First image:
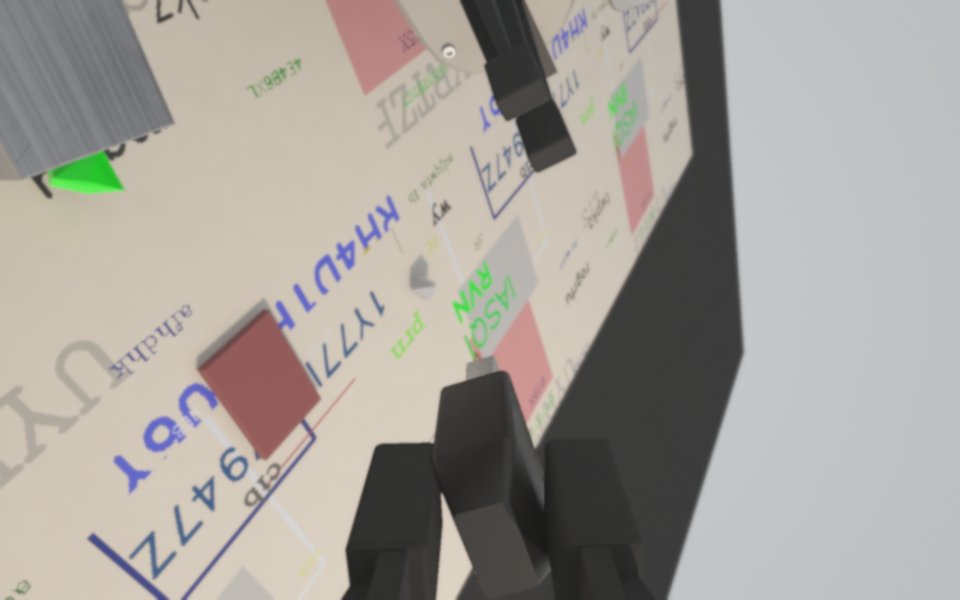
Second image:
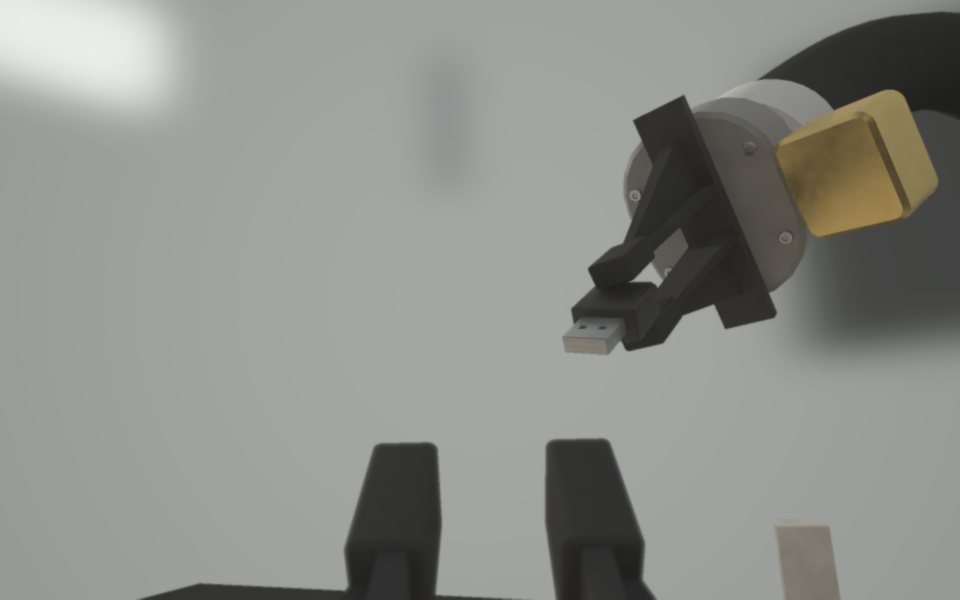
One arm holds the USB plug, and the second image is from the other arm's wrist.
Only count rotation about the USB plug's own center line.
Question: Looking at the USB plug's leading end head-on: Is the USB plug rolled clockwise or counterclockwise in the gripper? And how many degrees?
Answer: clockwise, 16°

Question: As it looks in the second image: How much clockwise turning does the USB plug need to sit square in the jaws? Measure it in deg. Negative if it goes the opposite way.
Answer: -16

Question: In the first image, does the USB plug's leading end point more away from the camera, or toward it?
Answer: away

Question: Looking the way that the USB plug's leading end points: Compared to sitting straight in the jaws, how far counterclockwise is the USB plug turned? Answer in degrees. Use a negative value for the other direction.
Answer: +16

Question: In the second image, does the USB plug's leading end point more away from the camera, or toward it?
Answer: toward
